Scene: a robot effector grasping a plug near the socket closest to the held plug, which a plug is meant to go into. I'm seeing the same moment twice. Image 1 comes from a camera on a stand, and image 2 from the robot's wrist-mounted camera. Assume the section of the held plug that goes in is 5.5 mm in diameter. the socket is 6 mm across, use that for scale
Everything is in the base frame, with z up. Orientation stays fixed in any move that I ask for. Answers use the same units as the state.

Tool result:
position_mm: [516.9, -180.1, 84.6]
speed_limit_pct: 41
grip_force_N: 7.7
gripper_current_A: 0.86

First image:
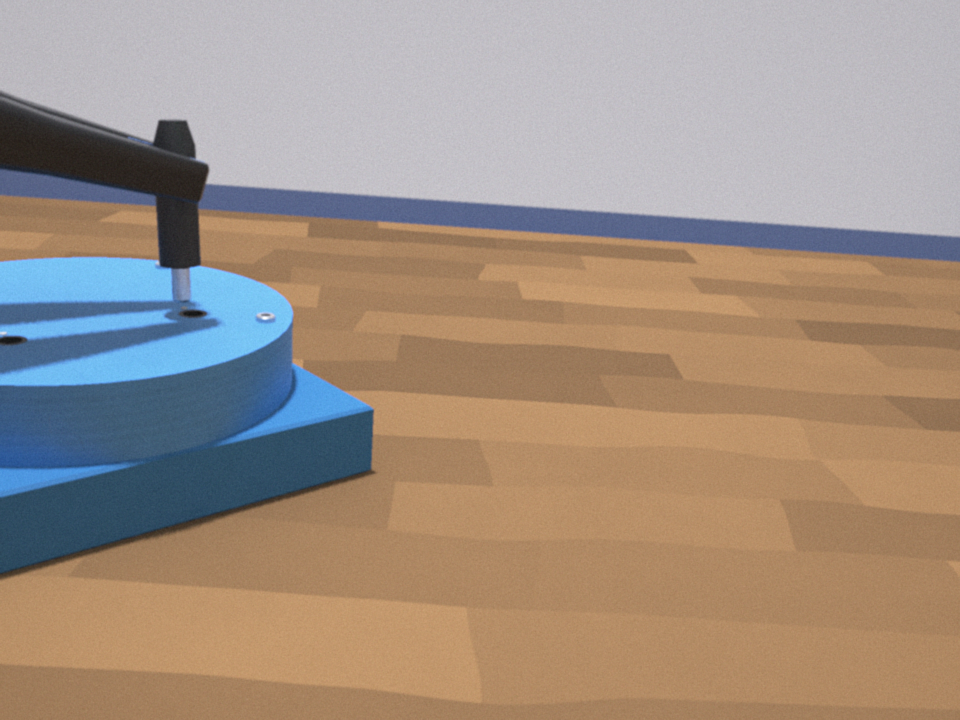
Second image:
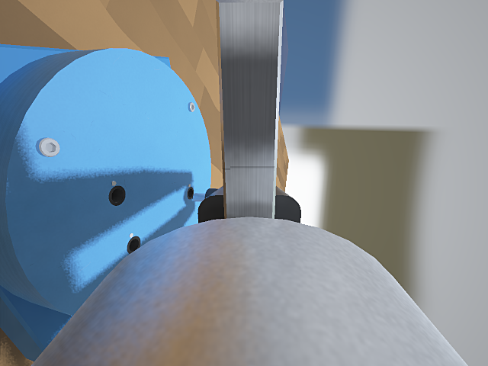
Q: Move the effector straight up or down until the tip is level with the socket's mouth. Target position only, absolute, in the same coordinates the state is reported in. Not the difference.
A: [516.9, -180.1, 80.0]
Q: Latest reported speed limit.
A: 41%
